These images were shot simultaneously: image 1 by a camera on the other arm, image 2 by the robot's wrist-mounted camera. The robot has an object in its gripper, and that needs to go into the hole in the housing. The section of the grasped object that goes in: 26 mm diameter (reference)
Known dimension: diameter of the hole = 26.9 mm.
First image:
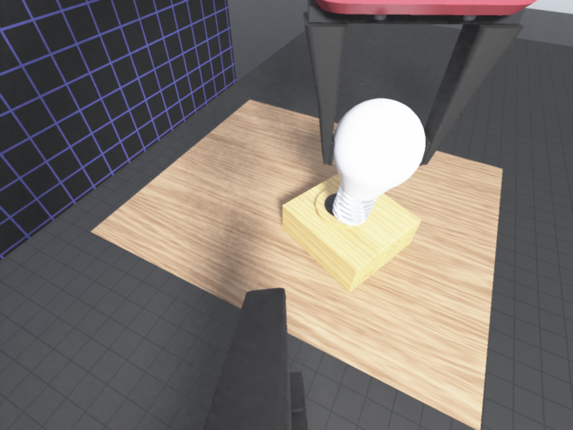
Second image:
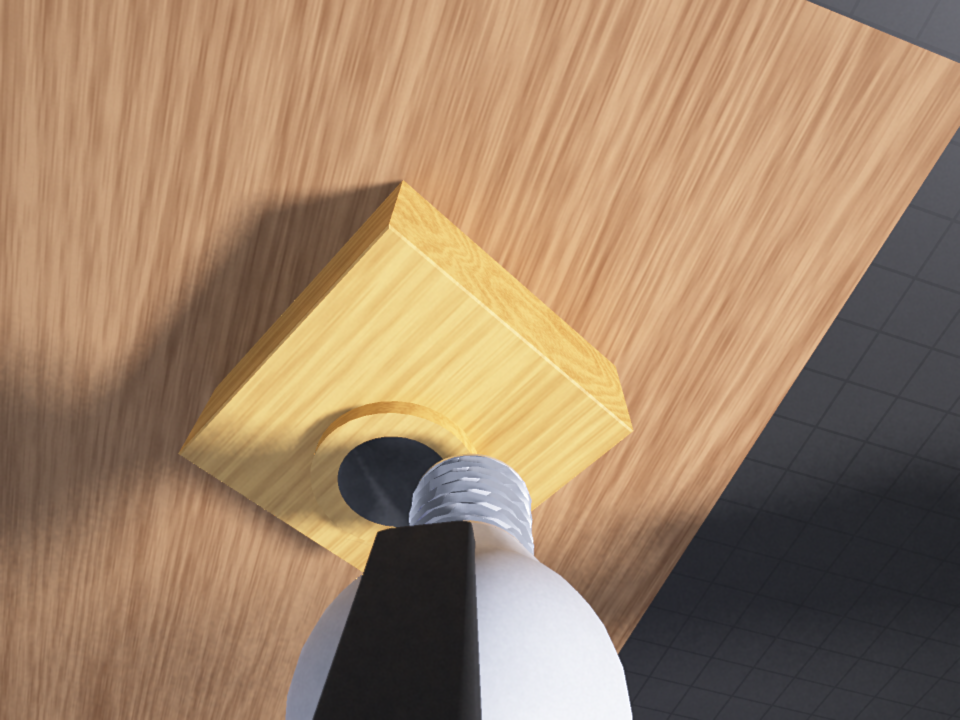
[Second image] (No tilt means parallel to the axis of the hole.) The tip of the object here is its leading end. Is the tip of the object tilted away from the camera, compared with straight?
Yes
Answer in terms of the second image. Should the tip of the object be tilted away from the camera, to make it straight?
No
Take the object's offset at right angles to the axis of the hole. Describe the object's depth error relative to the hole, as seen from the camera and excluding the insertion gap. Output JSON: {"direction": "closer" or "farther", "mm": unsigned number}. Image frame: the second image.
{"direction": "closer", "mm": 6.5}
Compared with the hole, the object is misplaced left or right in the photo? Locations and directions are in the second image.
Right
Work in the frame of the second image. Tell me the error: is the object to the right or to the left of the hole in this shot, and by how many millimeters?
To the right, 17.6 millimeters
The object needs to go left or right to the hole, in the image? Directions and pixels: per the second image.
Left
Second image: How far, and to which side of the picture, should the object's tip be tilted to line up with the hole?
2° to the left
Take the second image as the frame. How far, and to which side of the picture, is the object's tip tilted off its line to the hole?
2° to the right
